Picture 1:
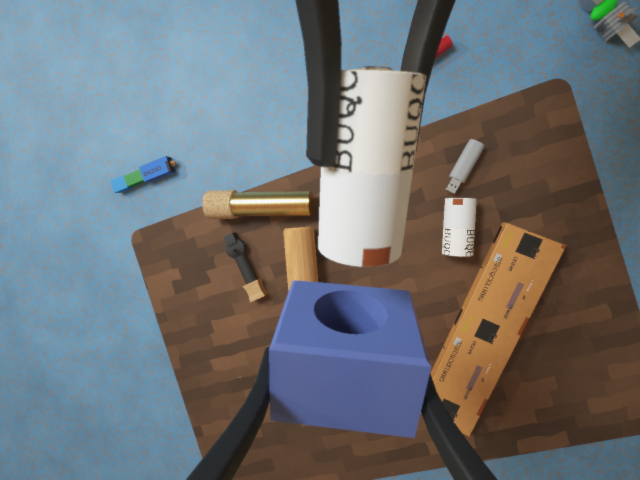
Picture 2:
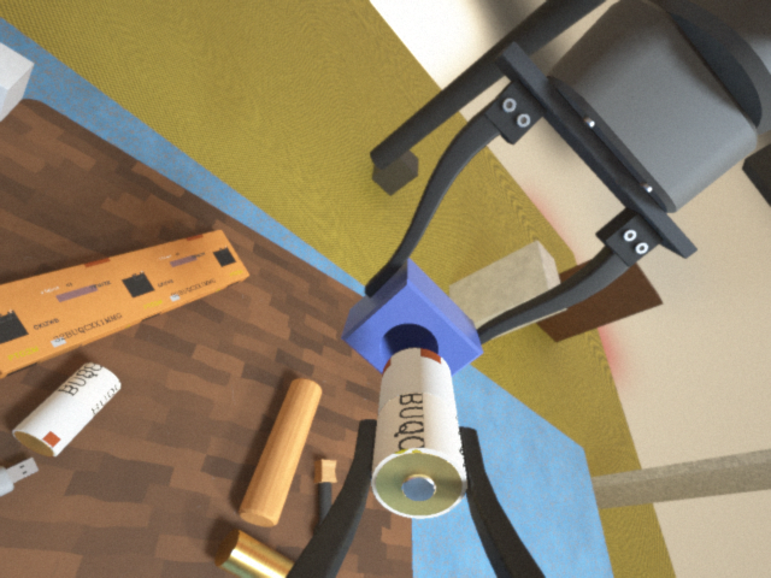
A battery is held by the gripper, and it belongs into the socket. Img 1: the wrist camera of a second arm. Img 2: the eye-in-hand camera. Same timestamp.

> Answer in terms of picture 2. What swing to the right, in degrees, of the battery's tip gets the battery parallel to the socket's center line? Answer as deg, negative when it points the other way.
0.0
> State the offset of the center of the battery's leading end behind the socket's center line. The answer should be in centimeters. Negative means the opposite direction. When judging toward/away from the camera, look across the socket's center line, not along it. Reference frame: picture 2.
-0.36
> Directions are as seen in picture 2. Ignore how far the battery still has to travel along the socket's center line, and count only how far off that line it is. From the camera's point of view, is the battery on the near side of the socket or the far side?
The near side.
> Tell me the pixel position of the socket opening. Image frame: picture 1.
[350, 310]
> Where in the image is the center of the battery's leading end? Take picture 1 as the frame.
[359, 248]
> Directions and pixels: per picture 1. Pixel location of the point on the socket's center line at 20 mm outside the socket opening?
[355, 260]
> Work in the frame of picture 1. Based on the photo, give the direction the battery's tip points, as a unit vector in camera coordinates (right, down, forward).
[-0.03, 0.92, 0.39]
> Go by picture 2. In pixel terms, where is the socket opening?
[408, 349]
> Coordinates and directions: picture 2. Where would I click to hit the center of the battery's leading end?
[416, 377]
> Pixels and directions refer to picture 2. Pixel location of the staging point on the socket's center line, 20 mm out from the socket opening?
[408, 375]
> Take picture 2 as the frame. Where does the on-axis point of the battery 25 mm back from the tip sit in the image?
[417, 422]
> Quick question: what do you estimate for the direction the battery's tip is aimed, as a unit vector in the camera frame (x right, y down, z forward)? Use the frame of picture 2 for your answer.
[0.05, -0.39, 0.92]
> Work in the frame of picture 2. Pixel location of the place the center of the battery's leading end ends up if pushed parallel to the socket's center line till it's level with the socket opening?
[415, 342]
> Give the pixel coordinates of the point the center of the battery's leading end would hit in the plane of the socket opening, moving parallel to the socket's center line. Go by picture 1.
[352, 318]
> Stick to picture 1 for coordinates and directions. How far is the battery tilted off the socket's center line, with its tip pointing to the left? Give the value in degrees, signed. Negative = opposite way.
-0.9
